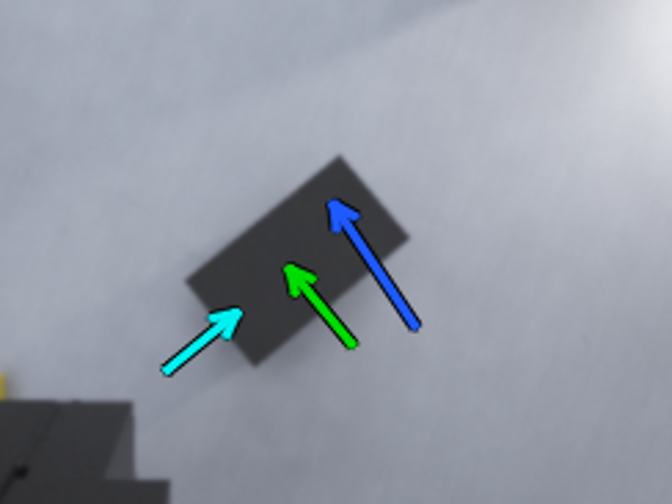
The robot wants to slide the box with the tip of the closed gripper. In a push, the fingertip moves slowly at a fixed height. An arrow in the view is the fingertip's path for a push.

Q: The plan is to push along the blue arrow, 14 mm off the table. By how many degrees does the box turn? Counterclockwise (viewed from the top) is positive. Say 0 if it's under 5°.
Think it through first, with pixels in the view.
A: The push goes from (415, 326) to (333, 204).
In the view, it goes mostly up.
The center of mass is at (292, 265).
The push's line passes right of the center of mass.
Pushing up, right of the center of mass, turns it counterclockwise.
Answer: 50
